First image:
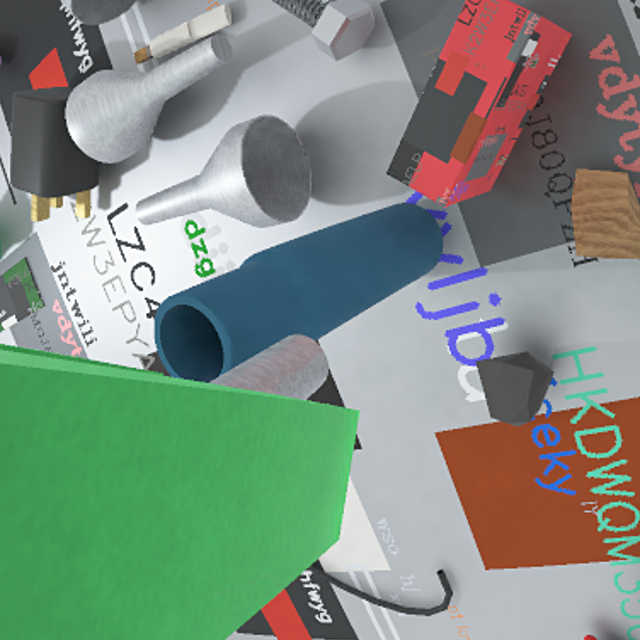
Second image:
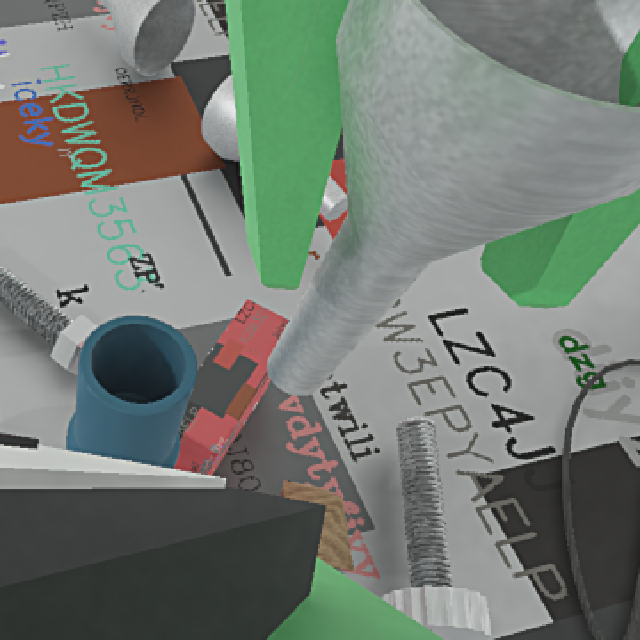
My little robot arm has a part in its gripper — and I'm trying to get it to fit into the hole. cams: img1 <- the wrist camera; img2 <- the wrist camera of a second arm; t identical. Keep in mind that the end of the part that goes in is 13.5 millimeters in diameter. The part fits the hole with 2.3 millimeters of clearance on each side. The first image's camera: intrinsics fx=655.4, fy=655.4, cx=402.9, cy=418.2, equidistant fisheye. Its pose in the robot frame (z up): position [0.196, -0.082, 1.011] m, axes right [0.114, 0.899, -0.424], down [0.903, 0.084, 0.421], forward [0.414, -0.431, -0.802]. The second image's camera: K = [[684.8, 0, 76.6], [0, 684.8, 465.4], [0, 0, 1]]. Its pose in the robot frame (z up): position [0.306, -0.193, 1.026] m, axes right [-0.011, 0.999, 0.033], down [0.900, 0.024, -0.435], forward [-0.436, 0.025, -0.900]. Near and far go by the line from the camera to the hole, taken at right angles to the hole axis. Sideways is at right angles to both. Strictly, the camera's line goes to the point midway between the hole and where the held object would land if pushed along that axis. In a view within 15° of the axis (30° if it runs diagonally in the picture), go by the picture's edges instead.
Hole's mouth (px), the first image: (190, 346)
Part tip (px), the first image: (302, 362)
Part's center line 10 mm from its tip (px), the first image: (273, 384)
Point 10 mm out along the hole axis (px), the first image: (157, 363)
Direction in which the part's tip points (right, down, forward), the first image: [0.36, -0.43, 0.83]
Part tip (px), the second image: (295, 371)
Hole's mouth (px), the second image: (138, 362)
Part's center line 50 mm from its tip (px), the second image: (456, 142)
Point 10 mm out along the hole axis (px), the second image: (145, 329)
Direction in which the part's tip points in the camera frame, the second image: [-0.10, 0.43, 0.90]
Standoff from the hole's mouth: 2 mm
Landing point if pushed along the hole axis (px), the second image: (292, 375)
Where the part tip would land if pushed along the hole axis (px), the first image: (306, 359)
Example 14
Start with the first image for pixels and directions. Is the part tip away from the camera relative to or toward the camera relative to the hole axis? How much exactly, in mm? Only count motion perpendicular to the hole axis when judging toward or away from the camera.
Toward, 26 mm
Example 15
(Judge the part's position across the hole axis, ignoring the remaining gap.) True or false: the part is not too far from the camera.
True
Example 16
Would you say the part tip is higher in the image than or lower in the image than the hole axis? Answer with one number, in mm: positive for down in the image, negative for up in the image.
+14
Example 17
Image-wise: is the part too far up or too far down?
Too far down
